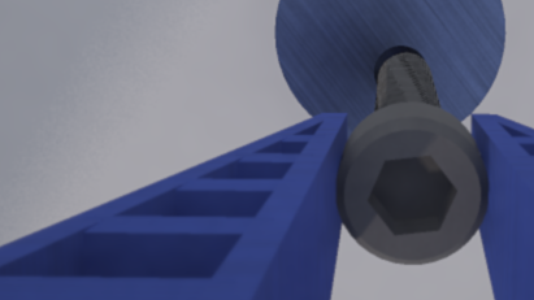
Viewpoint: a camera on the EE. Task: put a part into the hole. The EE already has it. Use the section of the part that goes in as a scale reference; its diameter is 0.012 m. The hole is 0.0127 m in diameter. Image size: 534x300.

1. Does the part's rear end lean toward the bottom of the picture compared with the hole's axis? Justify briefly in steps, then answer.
Tip at [405, 79]
50 mm back along its center line: [409, 148]
If it were straight, that would be at [436, 125]
The difference has a component of 23.4 px toward the bottom of the picture
At about 6.82 px/mm, that's 23.4 / 6.82 = 3.4 mm
Its rear end leans asin(3.4 / 50) = 4° that way, so its tip points toward the top of the picture
Final answer: yes
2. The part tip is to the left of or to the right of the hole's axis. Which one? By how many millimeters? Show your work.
Tip at [405, 79], hole at [401, 72]
Gap along the axis ≈ 11.3 mm
Pushed straight in, it lands at [401, 72]
Its miss has a component of 0.0 px to the right
Scale that way ≈ 4.27 px/mm
Offset = 0.0 / 4.27 = 0.0 mm
Final answer: 0.0 mm
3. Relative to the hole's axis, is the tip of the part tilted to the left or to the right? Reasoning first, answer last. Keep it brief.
Tip at [405, 79]
50 mm back along its center line: [409, 148]
If it were straight, that would be at [436, 125]
The difference has a component of 26.8 px to the left
At about 6.87 px/mm, that's 26.8 / 6.87 = 3.9 mm
Its rear end leans asin(3.9 / 50) = 4° that way, so its tip points to the right
Final answer: right
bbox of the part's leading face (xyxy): [378, 53, 431, 104]
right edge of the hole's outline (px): [428, 72]
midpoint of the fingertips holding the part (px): [409, 150]
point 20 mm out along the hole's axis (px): [409, 84]
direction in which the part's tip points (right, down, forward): [0.01, -0.13, 0.99]
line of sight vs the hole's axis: 9°
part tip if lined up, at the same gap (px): [405, 79]
